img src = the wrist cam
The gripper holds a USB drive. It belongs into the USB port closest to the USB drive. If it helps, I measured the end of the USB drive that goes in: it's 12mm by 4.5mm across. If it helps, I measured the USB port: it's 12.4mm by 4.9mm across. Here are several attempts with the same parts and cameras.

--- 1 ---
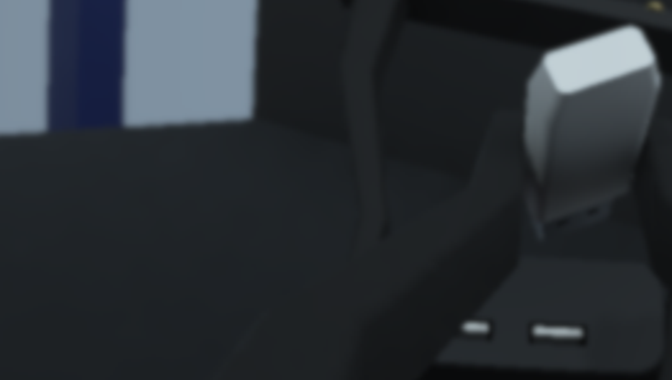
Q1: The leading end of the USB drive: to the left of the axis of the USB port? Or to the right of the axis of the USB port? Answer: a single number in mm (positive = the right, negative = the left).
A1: -1.6
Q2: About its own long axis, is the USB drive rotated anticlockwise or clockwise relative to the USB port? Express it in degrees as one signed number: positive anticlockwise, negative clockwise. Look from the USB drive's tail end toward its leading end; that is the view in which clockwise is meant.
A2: +25
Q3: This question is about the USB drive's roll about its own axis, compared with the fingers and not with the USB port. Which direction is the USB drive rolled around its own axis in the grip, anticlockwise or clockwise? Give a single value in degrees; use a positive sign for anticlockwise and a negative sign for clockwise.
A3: +25
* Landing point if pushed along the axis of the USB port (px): [550, 333]

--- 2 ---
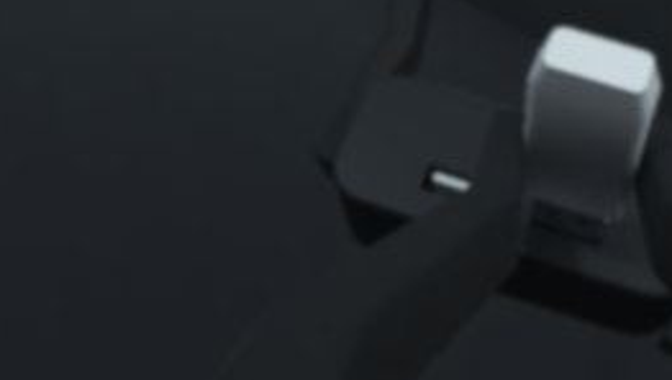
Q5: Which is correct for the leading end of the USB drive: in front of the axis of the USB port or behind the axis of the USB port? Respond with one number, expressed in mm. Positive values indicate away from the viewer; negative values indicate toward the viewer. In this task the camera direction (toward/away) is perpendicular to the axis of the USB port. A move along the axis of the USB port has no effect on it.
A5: 0.0
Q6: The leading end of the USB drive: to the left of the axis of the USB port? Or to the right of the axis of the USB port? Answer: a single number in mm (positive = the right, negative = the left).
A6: 0.0
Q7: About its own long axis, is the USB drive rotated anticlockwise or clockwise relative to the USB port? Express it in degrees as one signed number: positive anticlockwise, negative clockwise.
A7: 0
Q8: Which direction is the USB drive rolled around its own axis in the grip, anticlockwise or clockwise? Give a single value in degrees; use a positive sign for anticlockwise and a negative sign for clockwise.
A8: -16
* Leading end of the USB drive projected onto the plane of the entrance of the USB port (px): [568, 222]
